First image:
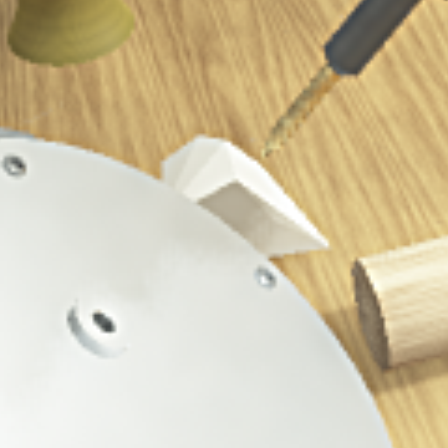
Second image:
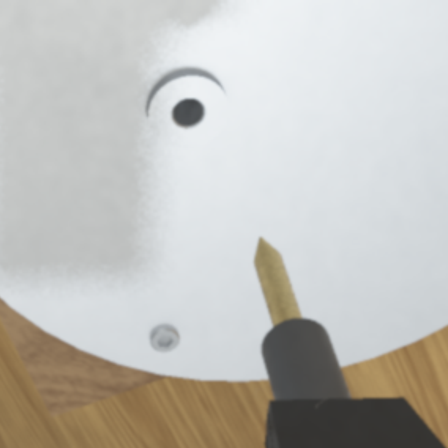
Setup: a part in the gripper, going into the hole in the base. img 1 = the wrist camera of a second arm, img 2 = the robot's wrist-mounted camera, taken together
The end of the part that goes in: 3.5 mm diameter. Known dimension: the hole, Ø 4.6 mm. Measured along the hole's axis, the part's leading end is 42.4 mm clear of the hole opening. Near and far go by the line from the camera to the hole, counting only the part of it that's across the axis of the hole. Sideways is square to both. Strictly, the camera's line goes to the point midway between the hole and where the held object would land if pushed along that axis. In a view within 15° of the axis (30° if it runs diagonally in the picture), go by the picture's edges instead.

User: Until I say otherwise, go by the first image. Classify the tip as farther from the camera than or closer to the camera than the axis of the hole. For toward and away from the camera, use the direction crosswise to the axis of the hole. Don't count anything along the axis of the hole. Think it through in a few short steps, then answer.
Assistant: The first image: tip at (260, 157), hole at (104, 321)
The second image: tip at (260, 238), hole at (188, 113)
Let g be the gap along the axis, d the offset away from the first image's camera, and s the offset to the right in the first image
s ≈ 2.9 mm
In the first image it looks 37.3 mm out along the axis: 0.83 g + 0.56 d = 37.3
In the second image it looks 17.5 mm out along the axis: 0.46 g - 0.8 d + 0.38 s = 17.5
Solving: g = 42.3 mm, d = 3.8 mm
Final answer: Farther
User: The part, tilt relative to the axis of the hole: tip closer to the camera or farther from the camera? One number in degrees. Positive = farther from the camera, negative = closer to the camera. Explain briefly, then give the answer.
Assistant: Tip at (260, 157)
30 mm back along its center line: (366, 30)
If it were straight, that would be at (366, 30)
The difference has a component of 0.0 px farther from the camera
At about 1.97 px/mm, that's 0.0 / 1.97 = 0.0 mm
Its tail end leans asin(0.0 / 30) = 0° that way
Final answer: 0
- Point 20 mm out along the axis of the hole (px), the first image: (167, 245)
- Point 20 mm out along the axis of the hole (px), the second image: (206, 177)
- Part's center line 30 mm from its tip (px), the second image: (306, 381)
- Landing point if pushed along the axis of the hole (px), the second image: (213, 90)
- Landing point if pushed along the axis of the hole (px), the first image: (124, 322)
